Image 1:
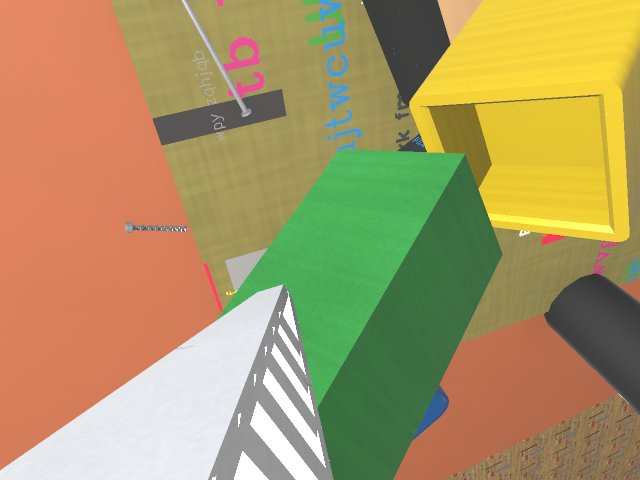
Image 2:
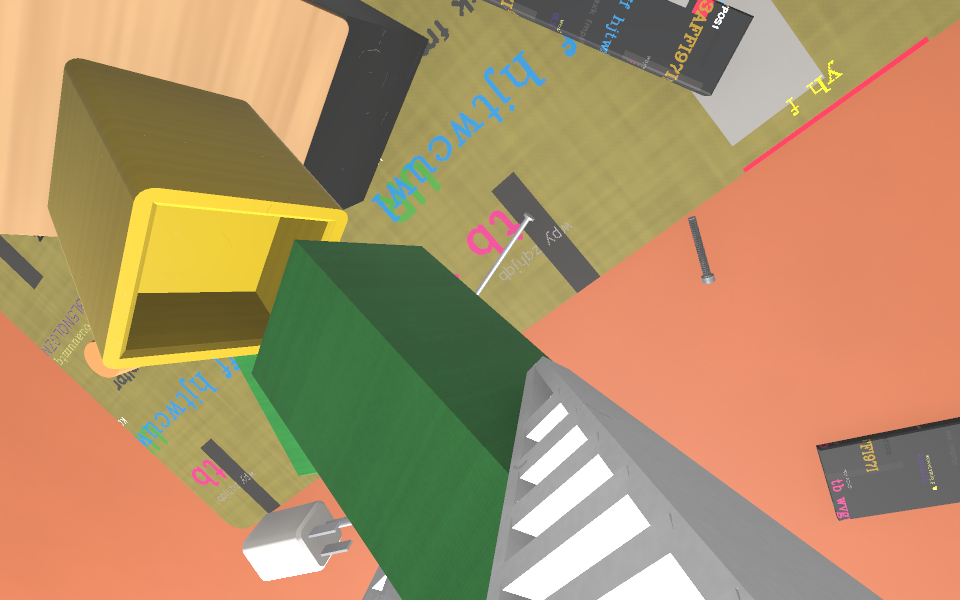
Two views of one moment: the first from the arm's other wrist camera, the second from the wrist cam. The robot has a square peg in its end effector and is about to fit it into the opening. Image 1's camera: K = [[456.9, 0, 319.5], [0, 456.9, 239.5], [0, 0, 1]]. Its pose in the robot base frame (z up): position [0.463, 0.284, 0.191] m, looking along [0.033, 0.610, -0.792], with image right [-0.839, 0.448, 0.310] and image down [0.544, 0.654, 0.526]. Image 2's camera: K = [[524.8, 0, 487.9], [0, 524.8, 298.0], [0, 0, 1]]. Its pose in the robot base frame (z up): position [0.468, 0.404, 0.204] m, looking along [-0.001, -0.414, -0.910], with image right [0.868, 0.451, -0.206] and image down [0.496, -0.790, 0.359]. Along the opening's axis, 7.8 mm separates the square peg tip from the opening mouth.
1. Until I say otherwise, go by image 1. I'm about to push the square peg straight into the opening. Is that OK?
Not yet. Swing the square peg's rear end 4 degrees nearer to the camera, pivoting on its tip. Move the square peg 13.3 mm to the right and 10.9 mm nearer to the camera. Then slide it straight in.
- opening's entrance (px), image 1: (516, 169)
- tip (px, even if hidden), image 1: (423, 197)
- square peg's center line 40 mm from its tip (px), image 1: (325, 360)
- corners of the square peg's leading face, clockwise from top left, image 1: (349, 149), (463, 153), (498, 245), (394, 227)
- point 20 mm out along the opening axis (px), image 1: (475, 247)
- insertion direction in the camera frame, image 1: [0.53, -0.74, 0.41]
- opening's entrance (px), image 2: (234, 285)
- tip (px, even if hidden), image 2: (338, 302)
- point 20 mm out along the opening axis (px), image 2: (278, 359)
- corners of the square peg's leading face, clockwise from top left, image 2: (295, 242), (412, 247), (369, 347), (256, 363)
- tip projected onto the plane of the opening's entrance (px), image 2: (320, 279)
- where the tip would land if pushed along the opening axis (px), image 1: (438, 171)
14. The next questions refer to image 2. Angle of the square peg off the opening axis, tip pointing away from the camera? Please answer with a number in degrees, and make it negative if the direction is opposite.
1
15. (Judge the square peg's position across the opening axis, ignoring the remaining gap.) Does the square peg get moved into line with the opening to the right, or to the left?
left
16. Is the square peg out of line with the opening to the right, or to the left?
right
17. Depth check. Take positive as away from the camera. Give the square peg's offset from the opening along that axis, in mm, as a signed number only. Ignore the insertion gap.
+10.2
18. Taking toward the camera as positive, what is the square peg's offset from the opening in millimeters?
-10.2 mm
